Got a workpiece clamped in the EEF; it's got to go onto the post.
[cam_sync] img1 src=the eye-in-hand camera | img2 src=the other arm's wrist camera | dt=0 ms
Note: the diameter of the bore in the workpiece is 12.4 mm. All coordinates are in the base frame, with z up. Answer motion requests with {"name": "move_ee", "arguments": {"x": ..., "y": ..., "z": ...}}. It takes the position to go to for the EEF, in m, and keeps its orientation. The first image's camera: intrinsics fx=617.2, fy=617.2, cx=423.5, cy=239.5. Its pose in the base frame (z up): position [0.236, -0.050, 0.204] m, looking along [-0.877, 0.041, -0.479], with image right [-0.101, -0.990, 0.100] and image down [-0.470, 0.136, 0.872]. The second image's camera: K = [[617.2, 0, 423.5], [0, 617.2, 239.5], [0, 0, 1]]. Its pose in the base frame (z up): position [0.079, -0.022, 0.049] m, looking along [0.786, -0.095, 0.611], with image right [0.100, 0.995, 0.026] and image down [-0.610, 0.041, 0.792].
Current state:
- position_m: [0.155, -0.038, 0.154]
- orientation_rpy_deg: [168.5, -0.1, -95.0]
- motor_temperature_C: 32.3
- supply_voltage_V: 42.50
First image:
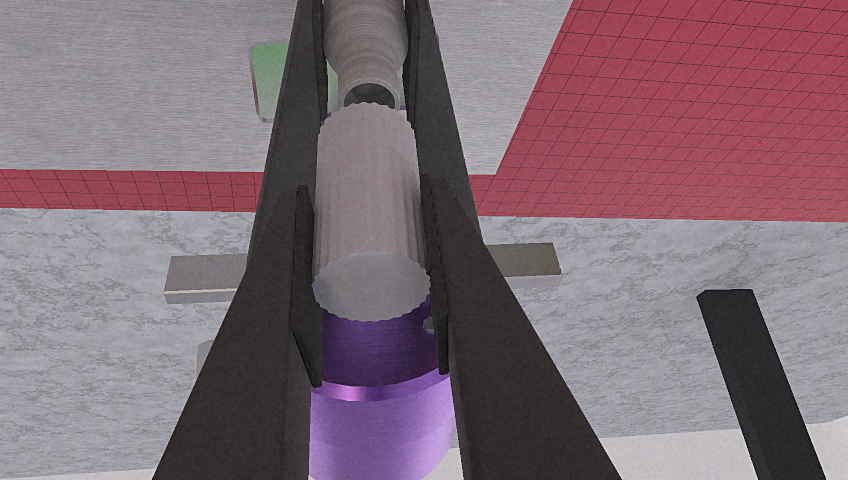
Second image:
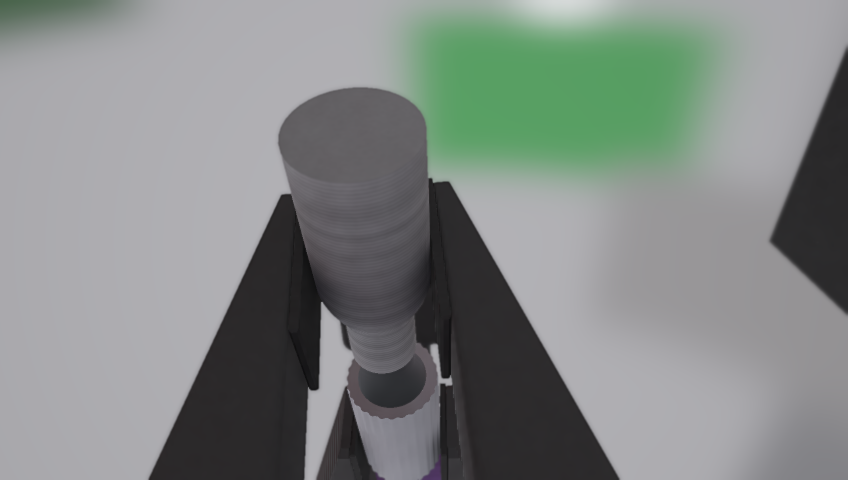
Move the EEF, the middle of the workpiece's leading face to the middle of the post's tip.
{"name": "move_ee", "arguments": {"x": 0.155, "y": -0.039, "z": 0.146}}
